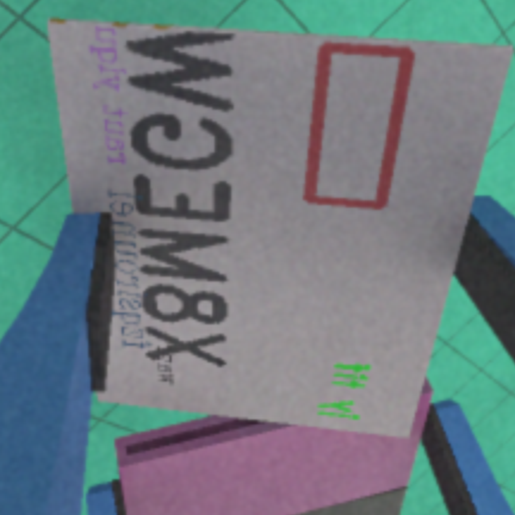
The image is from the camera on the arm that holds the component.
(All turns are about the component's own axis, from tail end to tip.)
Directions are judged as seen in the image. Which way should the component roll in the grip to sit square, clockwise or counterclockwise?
Counterclockwise
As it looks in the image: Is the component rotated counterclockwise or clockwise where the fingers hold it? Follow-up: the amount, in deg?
9° clockwise
